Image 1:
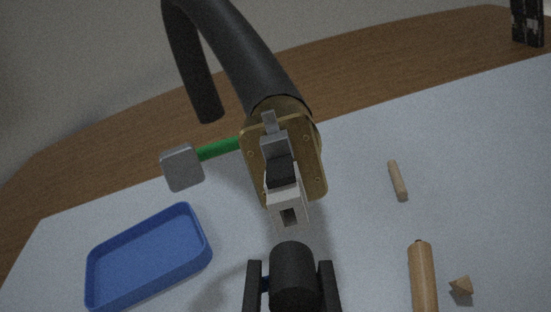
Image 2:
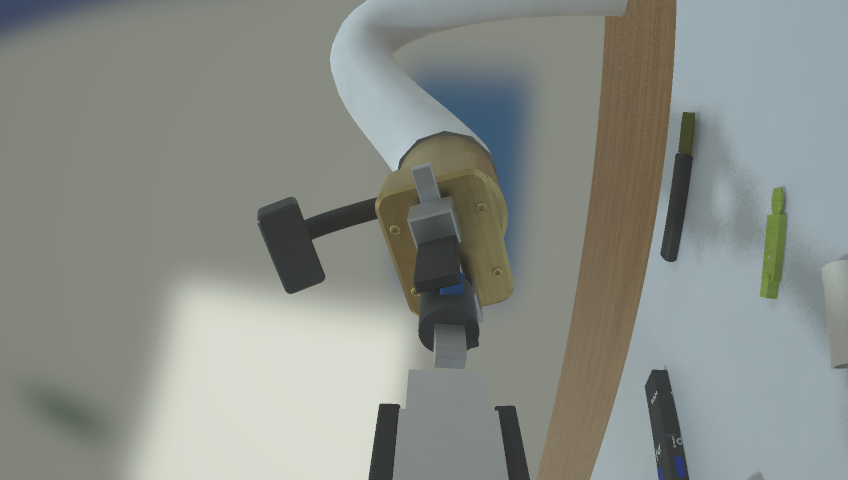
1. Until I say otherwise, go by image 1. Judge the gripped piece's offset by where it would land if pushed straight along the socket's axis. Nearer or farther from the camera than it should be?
farther
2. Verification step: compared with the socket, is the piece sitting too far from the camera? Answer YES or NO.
YES
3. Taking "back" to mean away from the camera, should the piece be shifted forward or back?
forward
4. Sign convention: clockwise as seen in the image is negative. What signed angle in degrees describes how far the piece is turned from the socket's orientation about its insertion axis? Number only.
4
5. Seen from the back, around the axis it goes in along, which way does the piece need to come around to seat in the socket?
Clockwise
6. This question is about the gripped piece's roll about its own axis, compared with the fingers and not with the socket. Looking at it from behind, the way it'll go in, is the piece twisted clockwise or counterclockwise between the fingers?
counterclockwise
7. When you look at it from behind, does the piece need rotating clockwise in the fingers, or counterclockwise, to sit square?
clockwise
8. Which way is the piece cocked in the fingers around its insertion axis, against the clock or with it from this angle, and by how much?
Against the clock, 21°
